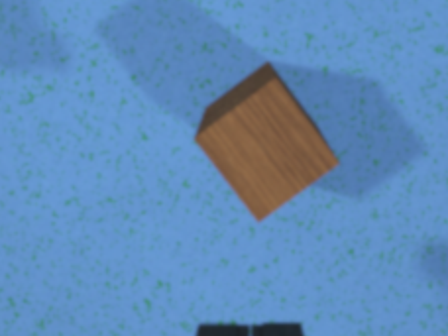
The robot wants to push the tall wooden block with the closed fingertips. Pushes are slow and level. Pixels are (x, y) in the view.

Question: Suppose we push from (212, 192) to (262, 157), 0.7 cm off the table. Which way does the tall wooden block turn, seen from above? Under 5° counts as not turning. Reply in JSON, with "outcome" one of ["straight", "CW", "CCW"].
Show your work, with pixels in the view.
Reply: In the view, it goes mostly right.
The center of mass is at (263, 131). Projected to the push's height, it's at (262, 119).
The push's line passes below the center of mass.
Pushing right, below the center of mass, turns it counterclockwise.
Answer: {"outcome": "CCW"}
